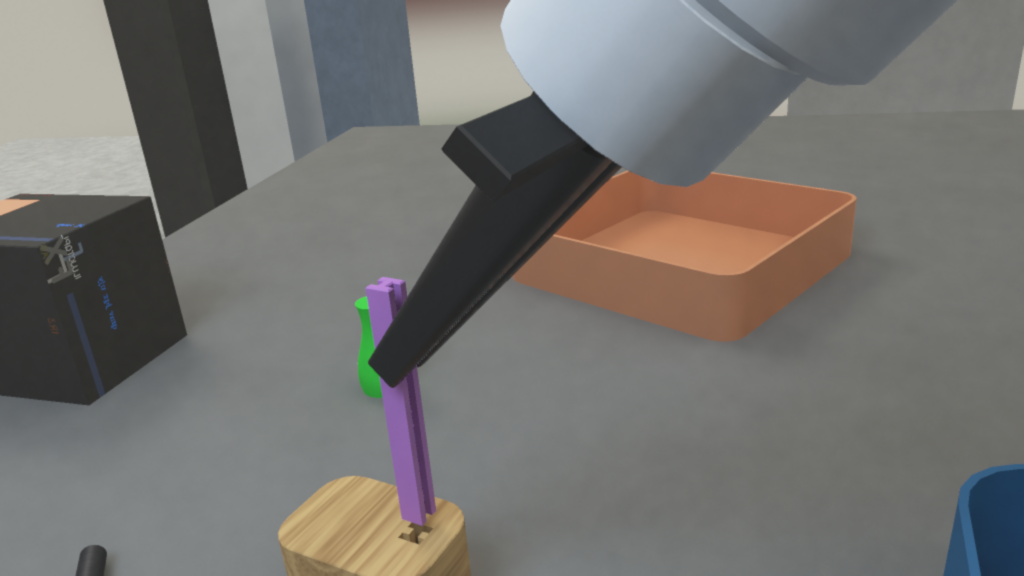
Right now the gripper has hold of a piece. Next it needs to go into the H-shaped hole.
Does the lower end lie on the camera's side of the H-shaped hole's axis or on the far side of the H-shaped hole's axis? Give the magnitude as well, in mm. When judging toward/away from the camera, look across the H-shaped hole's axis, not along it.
Far side, 4 mm
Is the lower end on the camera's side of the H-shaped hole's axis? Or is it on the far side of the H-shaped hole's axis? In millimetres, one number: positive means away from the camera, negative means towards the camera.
+4
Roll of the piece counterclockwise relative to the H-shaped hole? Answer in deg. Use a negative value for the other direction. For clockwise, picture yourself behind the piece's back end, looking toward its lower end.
-1
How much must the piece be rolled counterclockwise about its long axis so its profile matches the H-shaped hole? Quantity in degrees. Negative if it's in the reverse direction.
+1
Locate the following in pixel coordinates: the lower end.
[419, 515]
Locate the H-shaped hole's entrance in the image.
[415, 532]
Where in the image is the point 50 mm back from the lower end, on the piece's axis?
[400, 386]
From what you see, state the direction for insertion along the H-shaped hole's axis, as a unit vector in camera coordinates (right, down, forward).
[0.07, 0.91, 0.41]
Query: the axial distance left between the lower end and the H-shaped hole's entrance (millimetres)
4 mm
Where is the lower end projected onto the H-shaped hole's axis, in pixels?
[414, 523]
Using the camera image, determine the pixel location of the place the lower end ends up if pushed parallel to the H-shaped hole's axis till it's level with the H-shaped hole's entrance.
[420, 525]
